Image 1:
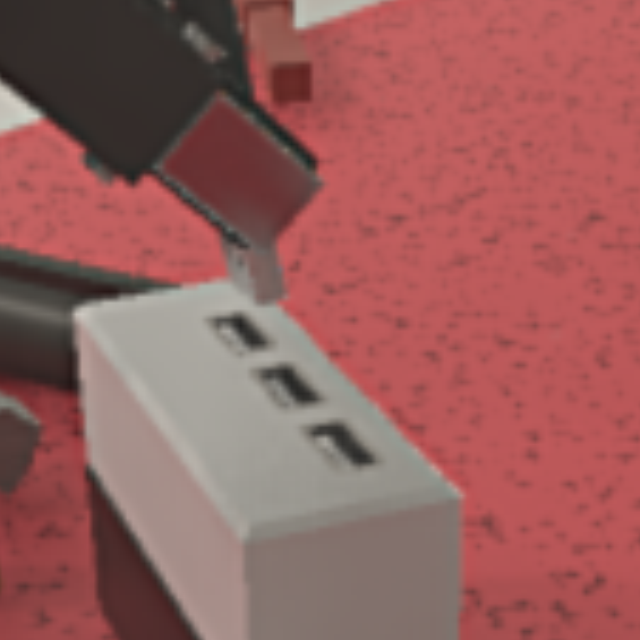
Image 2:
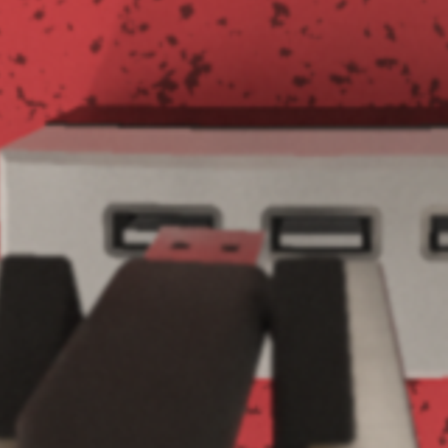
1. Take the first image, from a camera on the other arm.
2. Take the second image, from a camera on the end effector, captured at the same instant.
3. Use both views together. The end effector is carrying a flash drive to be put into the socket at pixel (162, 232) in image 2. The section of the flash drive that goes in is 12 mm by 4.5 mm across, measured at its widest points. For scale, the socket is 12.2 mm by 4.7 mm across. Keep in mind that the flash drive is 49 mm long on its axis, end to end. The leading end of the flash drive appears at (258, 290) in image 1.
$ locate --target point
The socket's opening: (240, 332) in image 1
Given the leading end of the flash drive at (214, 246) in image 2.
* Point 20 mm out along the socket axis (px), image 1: (234, 195)
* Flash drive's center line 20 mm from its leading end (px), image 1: (227, 148)
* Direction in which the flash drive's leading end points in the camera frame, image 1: [0.22, 0.83, 0.52]
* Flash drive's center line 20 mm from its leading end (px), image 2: (179, 323)
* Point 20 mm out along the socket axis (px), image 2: (135, 272)
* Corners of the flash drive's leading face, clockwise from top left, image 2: (161, 225), (268, 230), (268, 267), (162, 262)
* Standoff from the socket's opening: 9.0 mm
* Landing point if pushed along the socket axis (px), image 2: (221, 230)
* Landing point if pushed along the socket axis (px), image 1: (261, 351)
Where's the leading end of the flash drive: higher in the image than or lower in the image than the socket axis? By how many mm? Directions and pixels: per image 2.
0.4 mm higher
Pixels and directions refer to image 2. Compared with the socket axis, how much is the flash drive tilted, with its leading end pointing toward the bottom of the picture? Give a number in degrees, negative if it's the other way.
-9
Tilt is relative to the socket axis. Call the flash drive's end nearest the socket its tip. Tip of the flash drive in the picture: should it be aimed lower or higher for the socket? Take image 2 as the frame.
lower
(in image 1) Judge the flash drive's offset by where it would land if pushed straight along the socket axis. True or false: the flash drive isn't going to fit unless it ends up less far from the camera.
False
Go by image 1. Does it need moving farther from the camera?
Yes.
